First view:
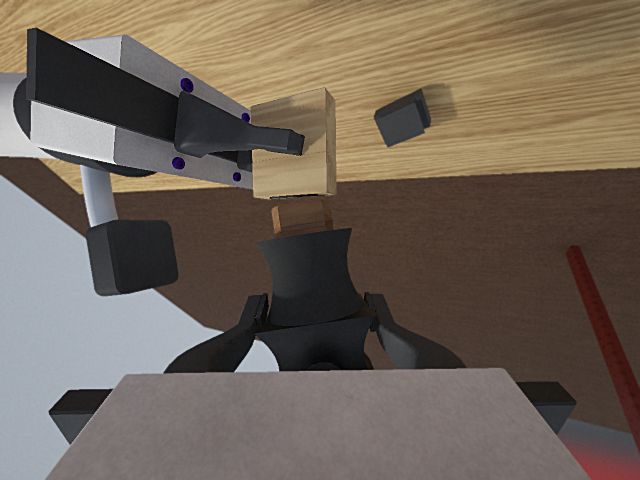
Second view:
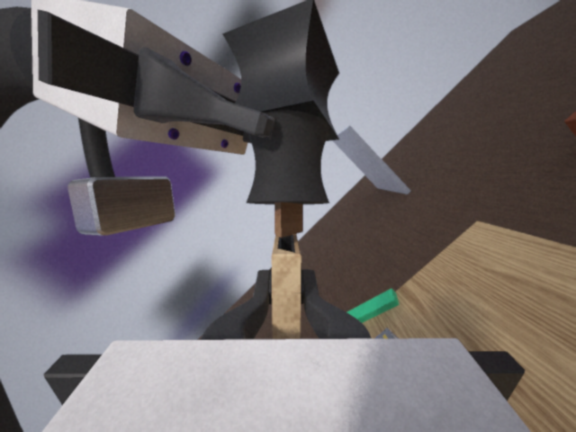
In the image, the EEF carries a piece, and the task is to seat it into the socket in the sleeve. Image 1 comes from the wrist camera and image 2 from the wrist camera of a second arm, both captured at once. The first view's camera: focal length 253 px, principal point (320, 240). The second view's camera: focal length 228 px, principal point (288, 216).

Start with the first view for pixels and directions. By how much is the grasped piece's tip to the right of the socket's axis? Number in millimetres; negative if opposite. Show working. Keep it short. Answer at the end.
Tip at (299, 203), socket at (294, 196)
Gap along the axis ≈ 2.8 mm
Pushed straight in, it lands at (299, 196)
Its miss has a component of 5.2 px to the right
Scale that way ≈ 2.48 px/mm
Offset = 5.2 / 2.48 = 2.1 mm
Answer: +2.1
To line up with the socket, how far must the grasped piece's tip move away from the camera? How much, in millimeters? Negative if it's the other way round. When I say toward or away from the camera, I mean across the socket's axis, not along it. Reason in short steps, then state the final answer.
The first view: tip at (299, 203), socket at (294, 196)
The second view: tip at (288, 234), socket at (286, 241)
Let g be the gap along the axis, d the offset away from the first view's camera, and s the offset to the right in the first view
s ≈ 2.1 mm
In the first view it looks 2.8 mm out along the axis: 0.99 g + 0.11 d = 2.8
In the second view it looks 1.1 mm across the axis (right is positive): 0.87 d + 0.49 s = 1.1
Solving: g = 2.8 mm, d = 0.1 mm
Answer: -0.1
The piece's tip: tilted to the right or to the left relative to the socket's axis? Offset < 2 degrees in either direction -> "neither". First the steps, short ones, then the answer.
Tip at (299, 203)
50 mm back along its center line: (318, 324)
If it were straight, that would be at (302, 323)
The difference has a component of 15.6 px to the right
At about 2.43 px/mm, that's 15.6 / 2.43 = 6.4 mm
Its back end leans asin(6.4 / 50) = 7° that way, so its tip points to the left
Answer: left
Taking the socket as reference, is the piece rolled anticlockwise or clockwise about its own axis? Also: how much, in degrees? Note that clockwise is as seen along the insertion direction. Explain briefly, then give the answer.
Across its tip, its midline runs from (272, 207) to (326, 199)
Matched to the socket, that would run from (277, 208) to (324, 197)
So it's rolled about 24° clockwise
Answer: clockwise, 24 degrees
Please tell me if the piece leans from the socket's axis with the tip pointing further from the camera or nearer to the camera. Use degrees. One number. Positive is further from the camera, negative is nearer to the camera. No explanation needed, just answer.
+4
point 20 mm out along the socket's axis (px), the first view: (295, 245)
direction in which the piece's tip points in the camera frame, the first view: [-0.15, -0.99, 0.00]
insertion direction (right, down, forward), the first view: [-0.02, -1.00, -0.06]
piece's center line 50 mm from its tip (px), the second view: (288, 116)
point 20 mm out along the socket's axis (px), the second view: (286, 194)
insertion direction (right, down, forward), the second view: [0.00, 0.99, 0.16]
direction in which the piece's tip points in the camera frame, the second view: [0.00, 1.00, 0.01]
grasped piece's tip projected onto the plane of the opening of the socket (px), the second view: (288, 240)
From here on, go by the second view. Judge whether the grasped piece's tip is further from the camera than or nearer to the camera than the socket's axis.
further
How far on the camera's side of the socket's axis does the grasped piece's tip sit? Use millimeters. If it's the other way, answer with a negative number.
-1.8
